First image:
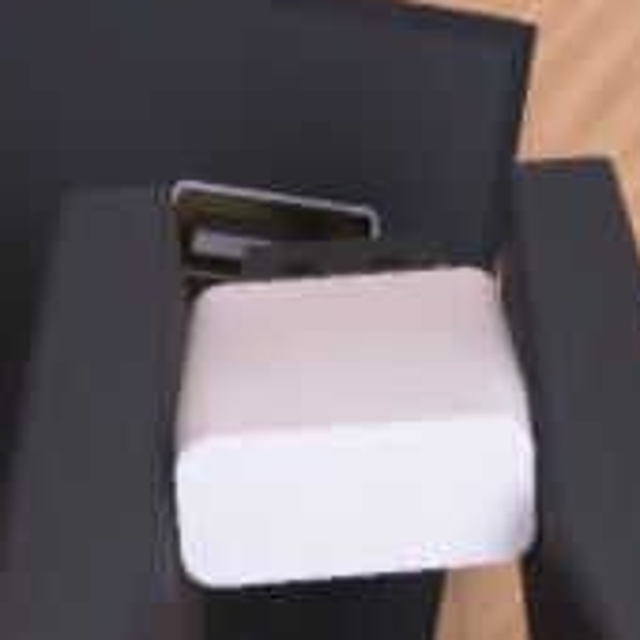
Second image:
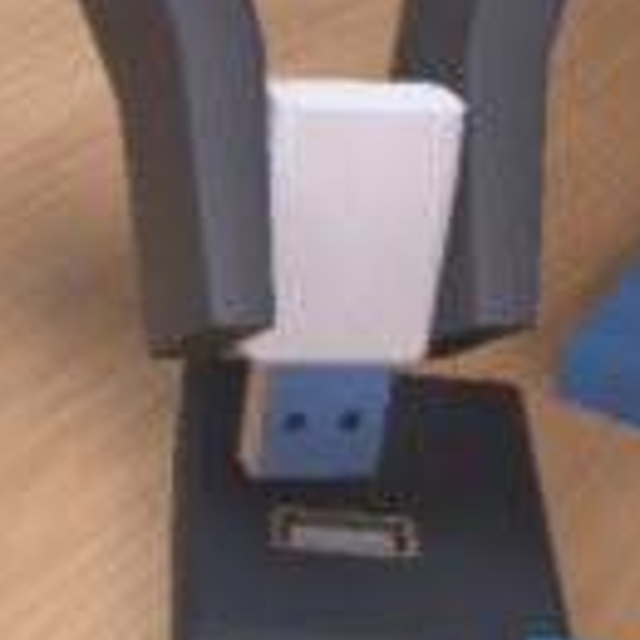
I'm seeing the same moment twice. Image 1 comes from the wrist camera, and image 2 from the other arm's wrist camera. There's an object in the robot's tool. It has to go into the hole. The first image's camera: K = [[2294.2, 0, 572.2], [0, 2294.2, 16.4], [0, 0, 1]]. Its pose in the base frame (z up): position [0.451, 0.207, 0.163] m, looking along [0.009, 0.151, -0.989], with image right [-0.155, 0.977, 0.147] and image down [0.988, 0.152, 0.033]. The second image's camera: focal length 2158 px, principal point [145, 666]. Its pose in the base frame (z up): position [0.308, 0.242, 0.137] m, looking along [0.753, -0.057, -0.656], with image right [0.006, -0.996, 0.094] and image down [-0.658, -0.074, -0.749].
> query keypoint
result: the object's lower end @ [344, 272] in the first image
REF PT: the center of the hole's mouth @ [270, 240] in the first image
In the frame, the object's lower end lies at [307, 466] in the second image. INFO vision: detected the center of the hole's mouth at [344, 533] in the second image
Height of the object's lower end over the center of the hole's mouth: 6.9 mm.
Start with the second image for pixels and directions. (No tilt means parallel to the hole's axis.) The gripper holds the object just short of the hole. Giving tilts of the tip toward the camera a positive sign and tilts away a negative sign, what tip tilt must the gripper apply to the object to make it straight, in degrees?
-10°
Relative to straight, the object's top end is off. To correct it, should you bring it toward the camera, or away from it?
toward
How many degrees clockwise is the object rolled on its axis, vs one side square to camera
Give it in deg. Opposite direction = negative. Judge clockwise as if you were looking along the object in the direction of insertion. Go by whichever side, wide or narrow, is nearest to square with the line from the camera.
-20
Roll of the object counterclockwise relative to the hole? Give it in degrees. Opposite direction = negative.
13
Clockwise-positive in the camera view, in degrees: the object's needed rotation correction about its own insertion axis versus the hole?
13°
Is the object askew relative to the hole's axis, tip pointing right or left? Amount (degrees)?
1° right
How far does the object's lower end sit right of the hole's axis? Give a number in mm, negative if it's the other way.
-4.5
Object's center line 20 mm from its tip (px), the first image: [351, 388]
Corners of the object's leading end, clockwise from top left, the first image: [243, 244], [439, 231], [443, 300], [248, 314]
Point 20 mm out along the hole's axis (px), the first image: [277, 286]
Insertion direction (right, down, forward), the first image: [-0.15, -0.03, 0.99]
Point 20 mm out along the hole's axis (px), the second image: [379, 354]
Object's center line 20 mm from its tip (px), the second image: [338, 261]
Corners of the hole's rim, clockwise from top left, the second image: [276, 510], [408, 522], [412, 555], [278, 544]
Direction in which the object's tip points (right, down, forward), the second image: [-0.10, 0.85, 0.52]
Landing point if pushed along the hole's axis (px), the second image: [296, 526]
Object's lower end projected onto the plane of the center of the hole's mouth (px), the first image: [338, 257]
